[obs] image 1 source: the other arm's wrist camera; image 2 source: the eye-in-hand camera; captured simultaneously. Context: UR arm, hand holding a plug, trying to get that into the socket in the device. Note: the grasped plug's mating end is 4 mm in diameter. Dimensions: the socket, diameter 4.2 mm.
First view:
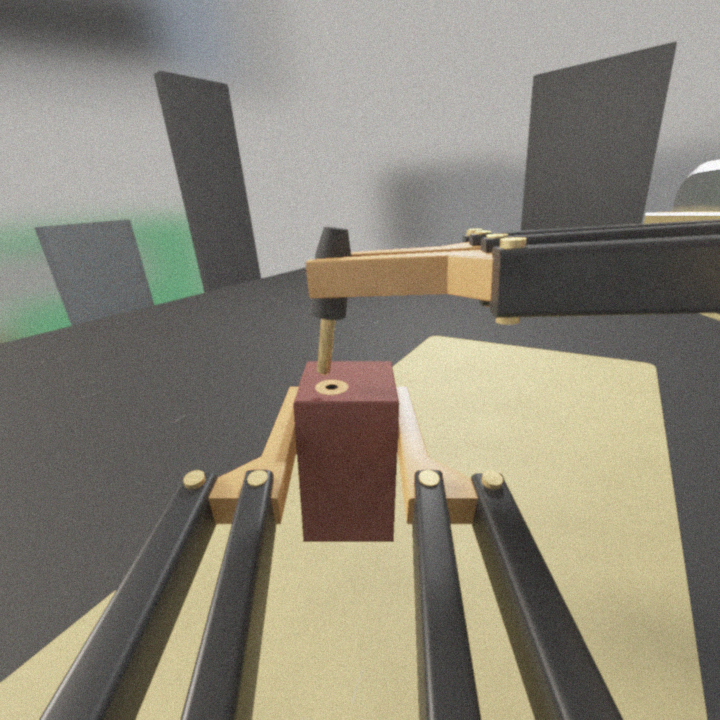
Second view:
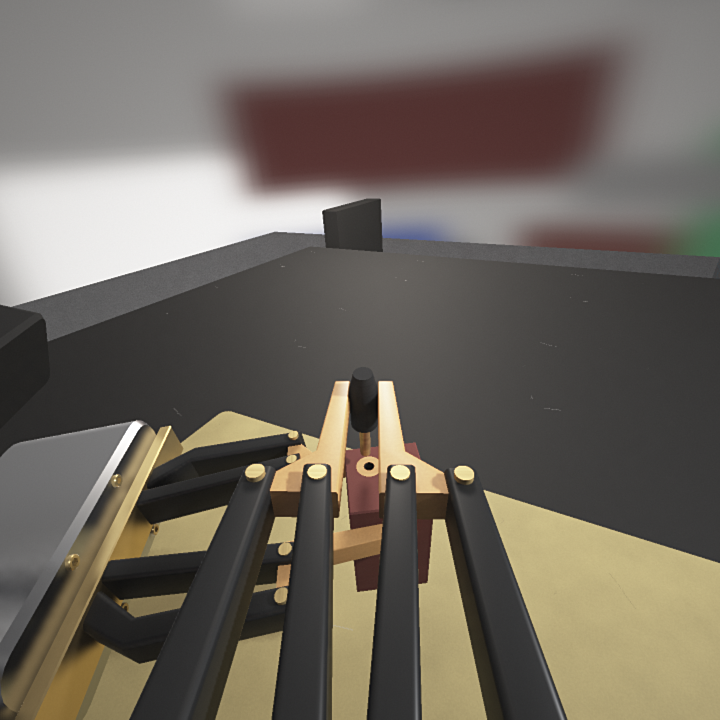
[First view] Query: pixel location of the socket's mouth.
[331, 387]
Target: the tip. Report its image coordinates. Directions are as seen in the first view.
[323, 372]
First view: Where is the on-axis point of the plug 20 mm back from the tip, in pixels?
[329, 308]
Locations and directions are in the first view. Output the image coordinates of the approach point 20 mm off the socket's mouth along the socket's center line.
[329, 324]
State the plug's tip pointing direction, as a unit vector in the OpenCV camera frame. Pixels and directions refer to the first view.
[-0.11, 0.93, 0.36]
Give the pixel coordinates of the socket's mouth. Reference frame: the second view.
[369, 466]
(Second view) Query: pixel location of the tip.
[365, 452]
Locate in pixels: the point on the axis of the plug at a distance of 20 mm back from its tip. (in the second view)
[364, 418]
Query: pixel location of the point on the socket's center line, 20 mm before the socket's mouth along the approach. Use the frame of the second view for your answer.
[367, 428]
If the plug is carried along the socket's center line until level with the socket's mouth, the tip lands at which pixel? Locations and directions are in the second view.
[365, 462]
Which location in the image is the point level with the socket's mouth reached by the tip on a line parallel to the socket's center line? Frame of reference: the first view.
[324, 388]
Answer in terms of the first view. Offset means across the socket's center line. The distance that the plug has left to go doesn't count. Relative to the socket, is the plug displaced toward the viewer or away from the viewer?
Toward the viewer
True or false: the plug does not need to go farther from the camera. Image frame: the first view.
False
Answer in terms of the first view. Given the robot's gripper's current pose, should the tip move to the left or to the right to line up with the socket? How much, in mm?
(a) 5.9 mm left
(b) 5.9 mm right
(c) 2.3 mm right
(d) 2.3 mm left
c
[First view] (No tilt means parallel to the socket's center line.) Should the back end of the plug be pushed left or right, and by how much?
Left, 6.5°
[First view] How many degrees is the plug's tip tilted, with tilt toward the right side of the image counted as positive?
-6.5°
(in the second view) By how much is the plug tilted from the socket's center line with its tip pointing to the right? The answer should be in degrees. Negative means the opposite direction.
-1.0
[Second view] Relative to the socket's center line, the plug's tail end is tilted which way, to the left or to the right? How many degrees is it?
1.0° right
